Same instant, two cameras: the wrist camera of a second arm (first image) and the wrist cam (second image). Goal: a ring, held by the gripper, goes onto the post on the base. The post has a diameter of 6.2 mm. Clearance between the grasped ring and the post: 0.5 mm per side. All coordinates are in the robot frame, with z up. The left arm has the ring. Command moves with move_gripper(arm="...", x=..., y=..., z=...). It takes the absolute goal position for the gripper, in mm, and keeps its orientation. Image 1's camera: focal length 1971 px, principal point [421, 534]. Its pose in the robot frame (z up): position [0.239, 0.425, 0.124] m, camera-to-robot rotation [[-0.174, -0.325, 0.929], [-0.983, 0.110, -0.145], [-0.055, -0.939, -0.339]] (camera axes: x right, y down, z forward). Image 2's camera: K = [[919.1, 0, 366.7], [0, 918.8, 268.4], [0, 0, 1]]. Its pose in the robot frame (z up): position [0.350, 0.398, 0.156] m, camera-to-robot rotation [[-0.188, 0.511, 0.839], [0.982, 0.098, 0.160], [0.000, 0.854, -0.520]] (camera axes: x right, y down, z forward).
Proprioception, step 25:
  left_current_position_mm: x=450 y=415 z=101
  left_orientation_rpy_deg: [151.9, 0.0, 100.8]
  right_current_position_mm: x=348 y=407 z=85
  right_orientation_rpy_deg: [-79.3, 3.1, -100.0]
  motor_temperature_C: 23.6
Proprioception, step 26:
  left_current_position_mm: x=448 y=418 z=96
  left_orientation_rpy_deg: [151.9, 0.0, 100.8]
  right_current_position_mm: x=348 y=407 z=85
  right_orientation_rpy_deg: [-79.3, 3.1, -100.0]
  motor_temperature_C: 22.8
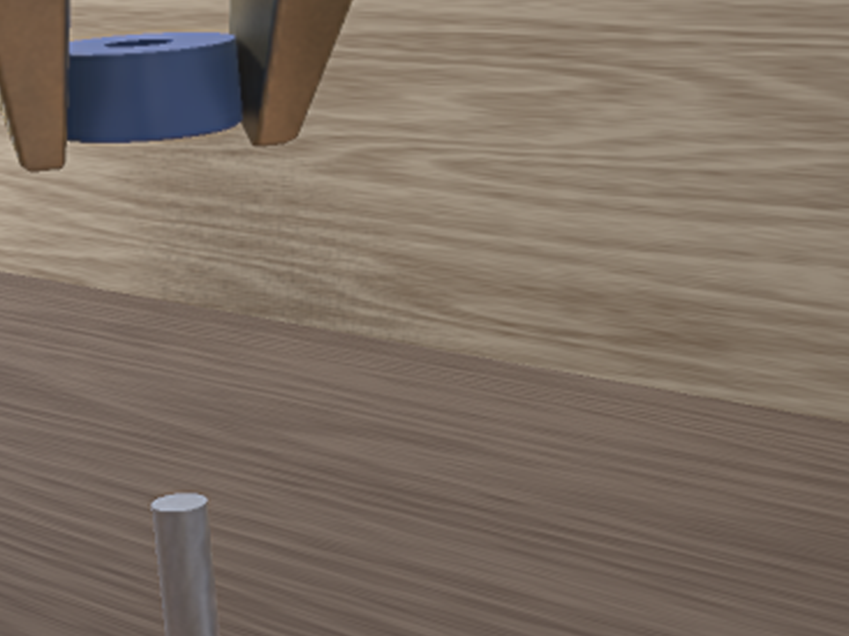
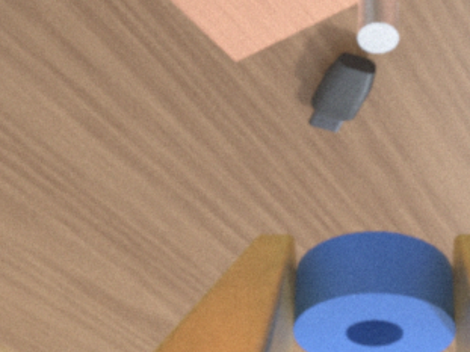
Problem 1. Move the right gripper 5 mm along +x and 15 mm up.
move_gripper(arm="right", x=353, y=407, z=100)

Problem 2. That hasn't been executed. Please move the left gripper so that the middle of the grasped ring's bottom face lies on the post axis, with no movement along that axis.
move_gripper(arm="left", x=448, y=419, z=96)
